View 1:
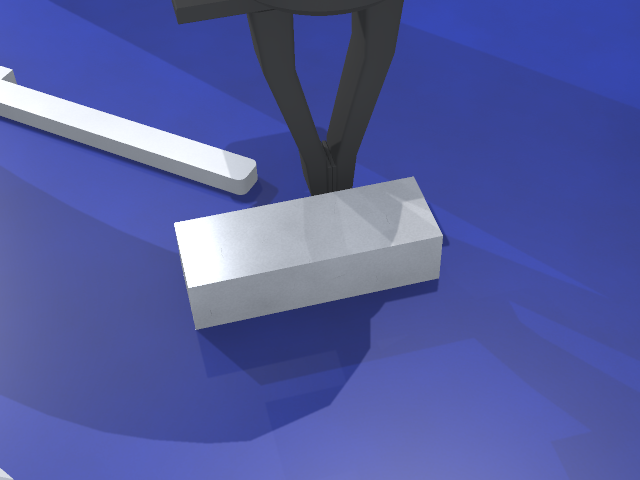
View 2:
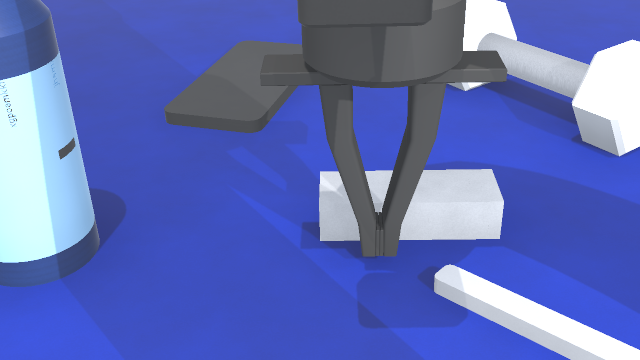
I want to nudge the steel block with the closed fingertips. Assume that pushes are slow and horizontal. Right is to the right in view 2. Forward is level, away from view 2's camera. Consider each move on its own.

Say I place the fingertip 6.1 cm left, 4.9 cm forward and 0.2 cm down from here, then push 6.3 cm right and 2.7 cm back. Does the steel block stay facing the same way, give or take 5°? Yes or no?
No

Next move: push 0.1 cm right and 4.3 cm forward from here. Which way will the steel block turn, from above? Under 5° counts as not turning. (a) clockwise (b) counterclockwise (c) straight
a

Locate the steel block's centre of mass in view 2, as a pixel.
[407, 204]

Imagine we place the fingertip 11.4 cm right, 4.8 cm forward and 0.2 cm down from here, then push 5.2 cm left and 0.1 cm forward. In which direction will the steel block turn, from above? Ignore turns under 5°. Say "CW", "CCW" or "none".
none

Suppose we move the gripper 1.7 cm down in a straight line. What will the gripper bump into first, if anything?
The table

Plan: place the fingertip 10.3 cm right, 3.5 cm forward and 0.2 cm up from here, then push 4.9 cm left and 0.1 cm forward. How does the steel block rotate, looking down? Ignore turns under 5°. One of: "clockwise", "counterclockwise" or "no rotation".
no rotation
